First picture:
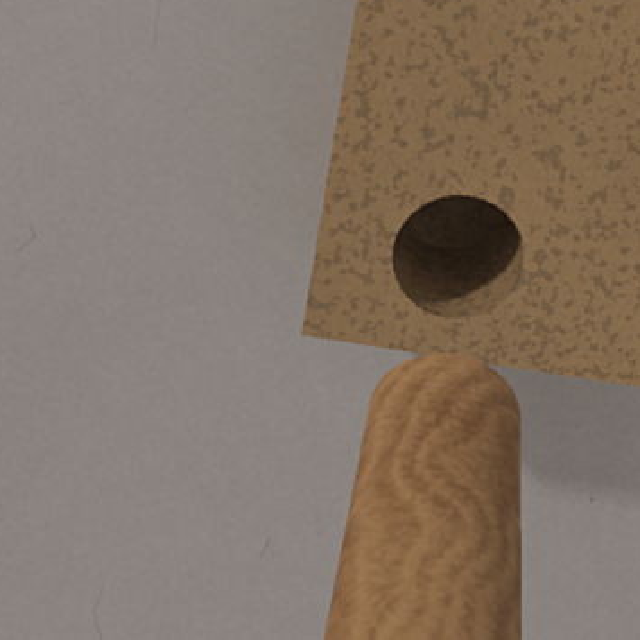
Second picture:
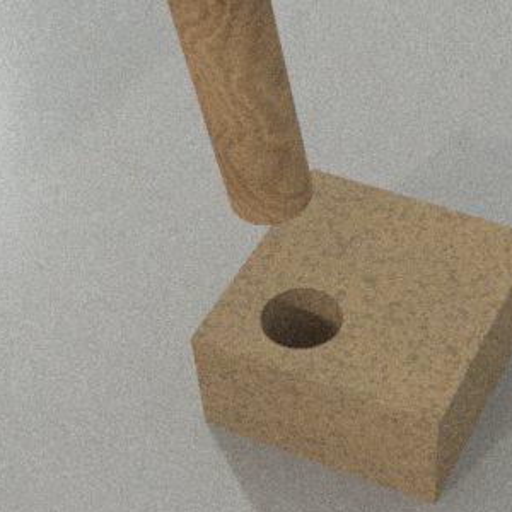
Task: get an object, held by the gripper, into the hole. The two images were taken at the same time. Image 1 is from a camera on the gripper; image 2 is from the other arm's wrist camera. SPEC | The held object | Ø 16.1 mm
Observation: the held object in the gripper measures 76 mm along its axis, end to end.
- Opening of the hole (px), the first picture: (458, 257)
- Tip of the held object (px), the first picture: (444, 417)
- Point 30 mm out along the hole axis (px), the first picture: (469, 360)
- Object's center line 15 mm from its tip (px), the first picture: (435, 514)
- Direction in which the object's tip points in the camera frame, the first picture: [0.04, -0.40, 0.92]
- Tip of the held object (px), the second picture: (271, 193)
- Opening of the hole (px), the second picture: (301, 318)
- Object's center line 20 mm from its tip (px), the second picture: (250, 114)
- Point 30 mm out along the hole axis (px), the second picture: (293, 211)
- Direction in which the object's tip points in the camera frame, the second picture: [0.12, 0.52, 0.85]
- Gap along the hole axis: 37 mm
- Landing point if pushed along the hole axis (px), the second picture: (284, 326)
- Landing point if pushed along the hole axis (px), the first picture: (436, 280)
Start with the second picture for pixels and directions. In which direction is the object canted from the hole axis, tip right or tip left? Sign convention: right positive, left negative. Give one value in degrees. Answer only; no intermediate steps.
+6.8
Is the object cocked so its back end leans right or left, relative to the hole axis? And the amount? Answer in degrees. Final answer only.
6.8 degrees left
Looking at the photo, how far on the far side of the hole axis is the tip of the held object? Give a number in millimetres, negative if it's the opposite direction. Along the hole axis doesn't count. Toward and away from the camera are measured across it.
-2
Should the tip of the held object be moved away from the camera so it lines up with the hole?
Yes
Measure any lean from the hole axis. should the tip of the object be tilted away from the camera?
no
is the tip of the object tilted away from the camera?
yes
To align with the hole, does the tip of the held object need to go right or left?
Right
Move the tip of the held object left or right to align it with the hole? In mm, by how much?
4 mm right
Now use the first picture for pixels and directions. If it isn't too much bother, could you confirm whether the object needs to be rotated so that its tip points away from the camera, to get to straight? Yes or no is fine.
Yes
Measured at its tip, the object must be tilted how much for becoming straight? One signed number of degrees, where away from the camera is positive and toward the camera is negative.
+6.3°
